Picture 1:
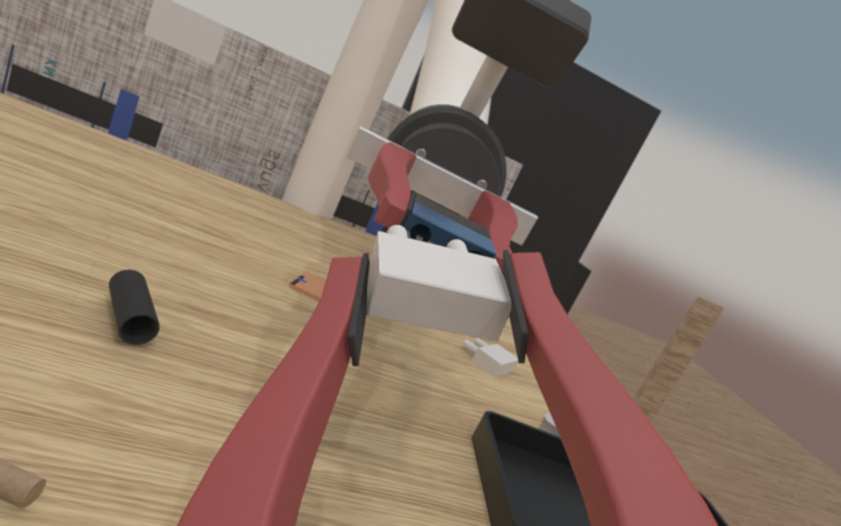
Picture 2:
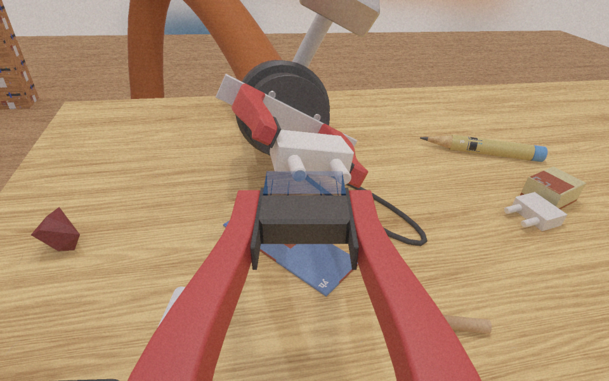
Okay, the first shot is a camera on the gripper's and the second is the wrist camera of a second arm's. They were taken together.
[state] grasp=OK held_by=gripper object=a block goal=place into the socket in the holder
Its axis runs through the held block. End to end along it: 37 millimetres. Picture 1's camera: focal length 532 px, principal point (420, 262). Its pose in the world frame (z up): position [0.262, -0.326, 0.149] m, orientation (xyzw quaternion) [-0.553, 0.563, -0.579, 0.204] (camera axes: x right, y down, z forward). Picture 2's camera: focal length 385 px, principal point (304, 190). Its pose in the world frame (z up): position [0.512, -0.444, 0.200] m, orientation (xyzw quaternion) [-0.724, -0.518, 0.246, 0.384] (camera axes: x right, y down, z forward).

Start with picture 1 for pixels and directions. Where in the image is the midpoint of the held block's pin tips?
(426, 240)

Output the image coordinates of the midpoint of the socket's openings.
(447, 248)

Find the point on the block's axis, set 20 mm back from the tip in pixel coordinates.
(433, 273)

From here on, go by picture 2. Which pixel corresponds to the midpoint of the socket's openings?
(304, 182)

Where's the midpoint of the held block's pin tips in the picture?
(322, 177)

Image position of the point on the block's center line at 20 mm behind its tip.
(312, 157)

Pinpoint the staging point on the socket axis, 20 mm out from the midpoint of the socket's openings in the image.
(304, 157)

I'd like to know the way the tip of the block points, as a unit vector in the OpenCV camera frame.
[0.18, 0.45, -0.88]

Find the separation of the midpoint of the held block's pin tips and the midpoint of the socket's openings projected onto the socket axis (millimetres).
3.4

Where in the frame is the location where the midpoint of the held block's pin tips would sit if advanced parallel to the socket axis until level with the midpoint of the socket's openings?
(322, 181)

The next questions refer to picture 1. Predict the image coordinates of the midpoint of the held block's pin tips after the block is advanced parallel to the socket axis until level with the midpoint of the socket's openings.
(426, 237)

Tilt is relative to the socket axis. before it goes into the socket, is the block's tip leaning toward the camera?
yes

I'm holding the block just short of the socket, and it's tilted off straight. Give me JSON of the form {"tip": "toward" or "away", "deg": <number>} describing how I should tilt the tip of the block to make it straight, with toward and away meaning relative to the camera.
{"tip": "away", "deg": 10}

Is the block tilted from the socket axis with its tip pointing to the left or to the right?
Left

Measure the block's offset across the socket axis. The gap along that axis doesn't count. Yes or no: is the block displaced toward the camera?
Yes

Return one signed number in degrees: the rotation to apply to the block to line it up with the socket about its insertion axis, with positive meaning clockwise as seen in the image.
10

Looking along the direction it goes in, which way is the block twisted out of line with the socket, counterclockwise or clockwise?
It's twisted 10° counterclockwise out of line.

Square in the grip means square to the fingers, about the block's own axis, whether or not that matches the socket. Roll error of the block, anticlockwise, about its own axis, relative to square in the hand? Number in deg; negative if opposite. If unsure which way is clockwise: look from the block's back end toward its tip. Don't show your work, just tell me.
-19

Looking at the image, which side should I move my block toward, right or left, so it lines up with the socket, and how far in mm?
Right, 6.2 mm

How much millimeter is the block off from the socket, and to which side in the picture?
6.2 mm to the left

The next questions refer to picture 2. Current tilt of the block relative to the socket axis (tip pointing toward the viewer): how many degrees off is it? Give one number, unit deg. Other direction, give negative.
5

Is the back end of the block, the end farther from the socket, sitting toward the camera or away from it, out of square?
Away from it
